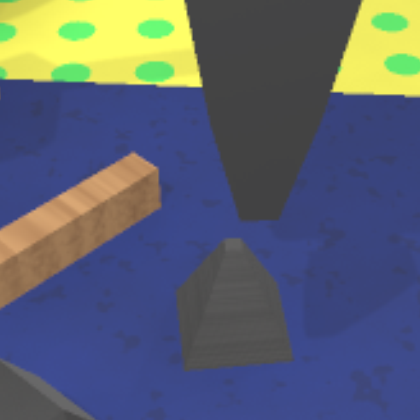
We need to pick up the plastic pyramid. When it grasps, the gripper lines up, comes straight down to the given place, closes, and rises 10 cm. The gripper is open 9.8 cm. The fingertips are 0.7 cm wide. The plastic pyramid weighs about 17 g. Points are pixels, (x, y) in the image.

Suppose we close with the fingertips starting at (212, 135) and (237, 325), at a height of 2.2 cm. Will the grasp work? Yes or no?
Yes
